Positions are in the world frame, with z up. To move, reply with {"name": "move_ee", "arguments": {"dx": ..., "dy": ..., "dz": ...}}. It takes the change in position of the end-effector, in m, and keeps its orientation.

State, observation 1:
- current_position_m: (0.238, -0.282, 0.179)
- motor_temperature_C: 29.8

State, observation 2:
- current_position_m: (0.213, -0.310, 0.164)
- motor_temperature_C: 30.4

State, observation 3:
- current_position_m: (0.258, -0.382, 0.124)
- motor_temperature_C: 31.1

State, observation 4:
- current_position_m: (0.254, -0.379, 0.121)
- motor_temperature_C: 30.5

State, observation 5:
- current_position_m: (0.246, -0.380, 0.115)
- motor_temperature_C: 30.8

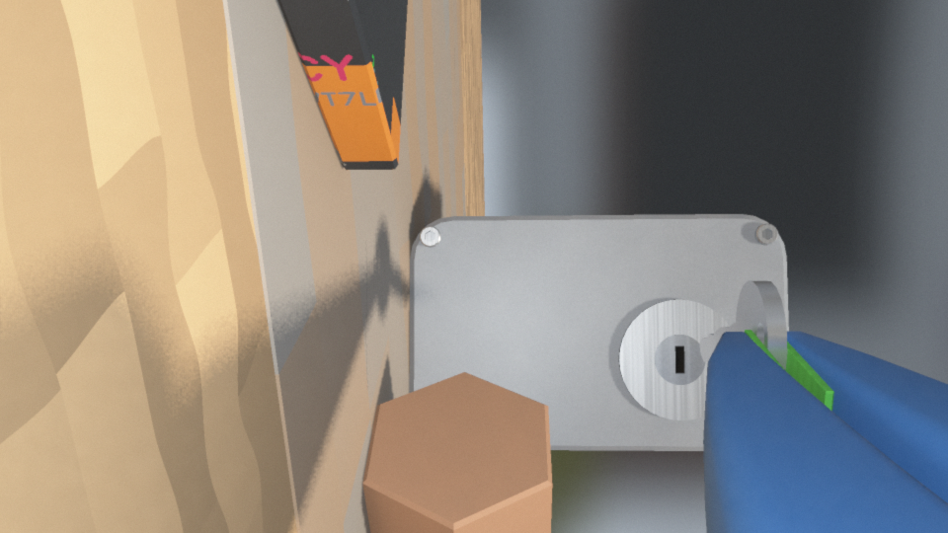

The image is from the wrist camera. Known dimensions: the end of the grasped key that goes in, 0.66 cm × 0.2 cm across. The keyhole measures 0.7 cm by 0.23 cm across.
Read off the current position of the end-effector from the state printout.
(0.246, -0.380, 0.115)

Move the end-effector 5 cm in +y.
{"name": "move_ee", "arguments": {"dx": 0.000, "dy": 0.050, "dz": 0.000}}

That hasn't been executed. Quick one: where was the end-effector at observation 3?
(0.258, -0.382, 0.124)
